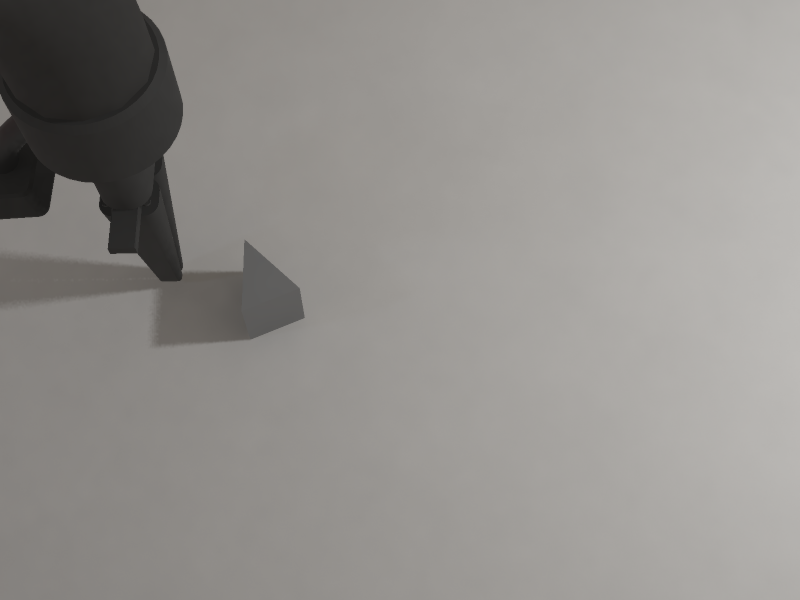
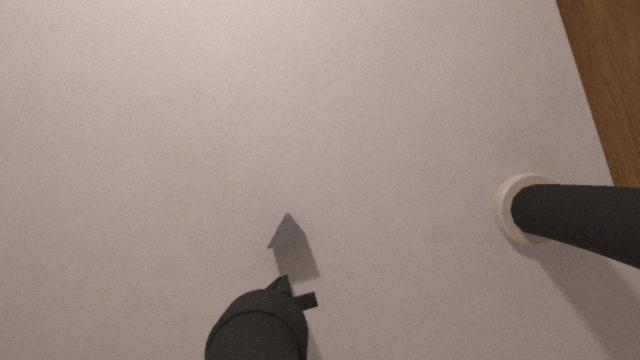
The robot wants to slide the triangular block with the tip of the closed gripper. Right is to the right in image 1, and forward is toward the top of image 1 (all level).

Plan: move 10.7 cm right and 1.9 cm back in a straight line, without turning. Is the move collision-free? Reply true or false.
false
